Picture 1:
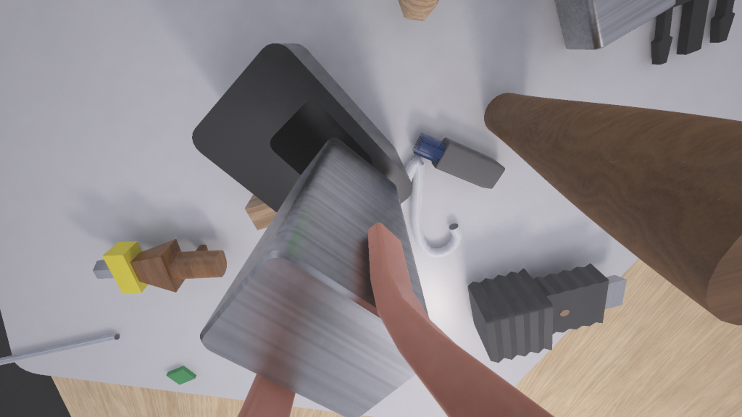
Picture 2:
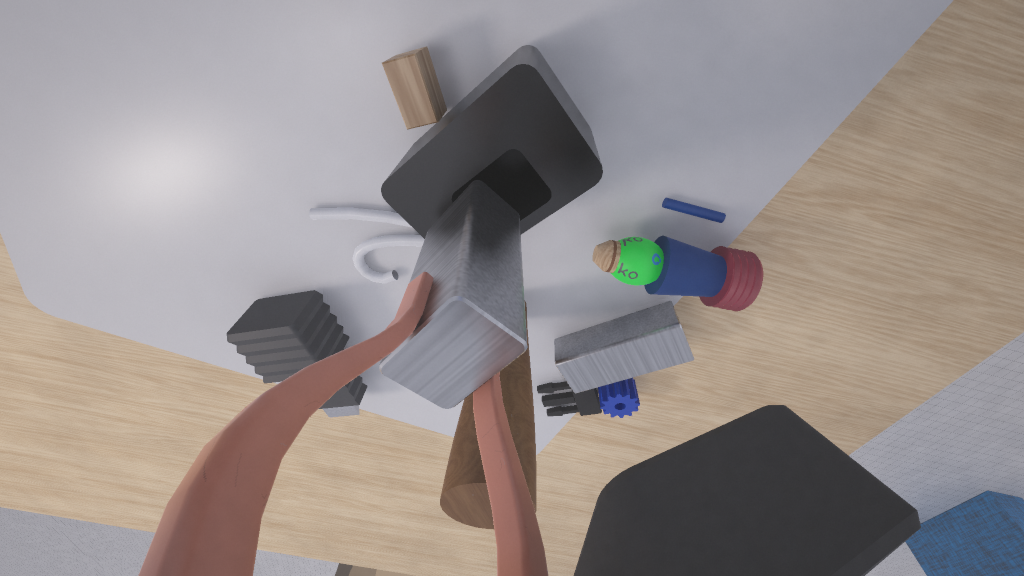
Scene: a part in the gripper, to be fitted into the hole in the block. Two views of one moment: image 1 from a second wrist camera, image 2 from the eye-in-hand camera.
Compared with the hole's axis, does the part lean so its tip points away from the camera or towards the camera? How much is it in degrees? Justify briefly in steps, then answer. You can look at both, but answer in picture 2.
If it were straight, the part would be seen about 30° from end-on
It's seen about 26° from end-on
Its rear end leans 30 - 26 = 4° towards the camera, so its tip points away from the camera
Final answer: Away, 4°
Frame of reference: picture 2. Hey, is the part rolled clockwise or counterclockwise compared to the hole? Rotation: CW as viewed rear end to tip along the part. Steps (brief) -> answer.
Across its tip, its midline runs from [451, 207] to [493, 242]
Matched to the hole, that would run from [453, 204] to [491, 244]
So it's rolled about 8° counterclockwise
Final answer: Counterclockwise
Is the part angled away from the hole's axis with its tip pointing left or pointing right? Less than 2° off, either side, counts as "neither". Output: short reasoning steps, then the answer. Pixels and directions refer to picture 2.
Tip at [473, 225]
50 mm back along its center line: [462, 290]
If it were straight, that would be at [452, 297]
The difference has a component of 8.5 px right
At about 3.01 px/mm, that's 8.5 / 3.01 = 2.8 mm
Its rear end leans asin(2.8 / 50) = 3° that way, so its tip points left
Final answer: Left
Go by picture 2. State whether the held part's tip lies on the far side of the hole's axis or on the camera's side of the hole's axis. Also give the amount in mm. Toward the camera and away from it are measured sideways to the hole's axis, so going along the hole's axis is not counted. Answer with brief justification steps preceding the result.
Picture 2: tip at [473, 225], hole at [501, 197]
Picture 1: tip at [348, 184], hole at [322, 153]
Let g be the gap along the axis, d the offset away from picture 2's camera, and s the offset to the right in picture 2
s ≈ -8.9 mm
In picture 2 it looks 14.1 mm out along the axis: 0.43 g + 0.9 d + 0.05 s = 14.1
In picture 1 it looks 13.2 mm across the axis (right is positive): 1.0 d - 0.08 s = 13.2
Solving: g = 7.7 mm, d = 12.5 mm
Final answer: Far side, 12.5 mm
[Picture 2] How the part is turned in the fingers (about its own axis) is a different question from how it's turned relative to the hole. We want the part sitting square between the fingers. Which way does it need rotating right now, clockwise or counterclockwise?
It needs rotating clockwise, by 6°.
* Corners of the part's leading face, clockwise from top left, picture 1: [333, 136], [397, 187], [361, 226], [298, 180]
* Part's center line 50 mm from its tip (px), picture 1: [337, 247]
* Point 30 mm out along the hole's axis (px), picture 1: [316, 182]
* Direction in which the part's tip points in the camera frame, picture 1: [-0.01, -0.42, 0.91]
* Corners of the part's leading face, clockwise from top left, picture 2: [477, 178], [520, 216], [469, 266], [426, 233]
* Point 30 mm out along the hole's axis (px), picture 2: [494, 231]
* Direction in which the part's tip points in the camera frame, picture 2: [-0.01, -0.56, 0.83]
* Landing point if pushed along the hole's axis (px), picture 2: [475, 217]
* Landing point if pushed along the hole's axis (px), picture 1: [348, 177]
